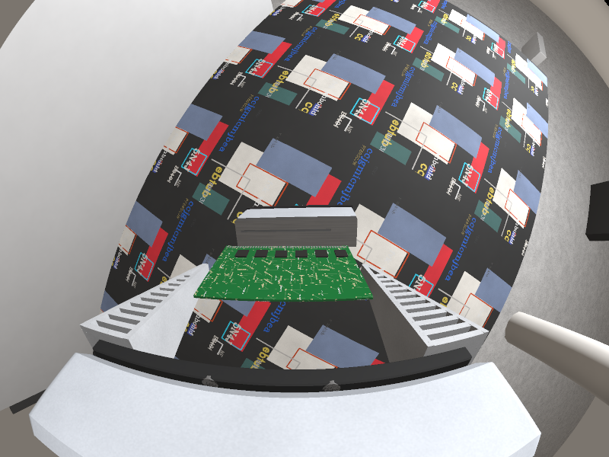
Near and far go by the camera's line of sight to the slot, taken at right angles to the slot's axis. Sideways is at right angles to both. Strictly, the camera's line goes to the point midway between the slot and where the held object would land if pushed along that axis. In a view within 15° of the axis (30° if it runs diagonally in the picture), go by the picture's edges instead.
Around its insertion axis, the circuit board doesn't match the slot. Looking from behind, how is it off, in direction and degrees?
Clockwise by 2°
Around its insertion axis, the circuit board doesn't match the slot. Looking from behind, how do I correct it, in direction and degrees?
Counter-clockwise by 2°
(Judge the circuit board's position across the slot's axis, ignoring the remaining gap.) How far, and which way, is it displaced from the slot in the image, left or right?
6.6 mm right
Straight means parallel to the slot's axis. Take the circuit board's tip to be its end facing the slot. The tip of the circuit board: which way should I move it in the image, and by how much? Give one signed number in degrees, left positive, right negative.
-5°
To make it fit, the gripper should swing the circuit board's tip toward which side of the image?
Right
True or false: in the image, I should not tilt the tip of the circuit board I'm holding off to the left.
True
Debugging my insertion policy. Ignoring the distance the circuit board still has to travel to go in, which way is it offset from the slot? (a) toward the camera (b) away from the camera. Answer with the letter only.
a
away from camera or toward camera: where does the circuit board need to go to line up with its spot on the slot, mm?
away from camera, 12.1 mm
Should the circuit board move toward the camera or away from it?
away
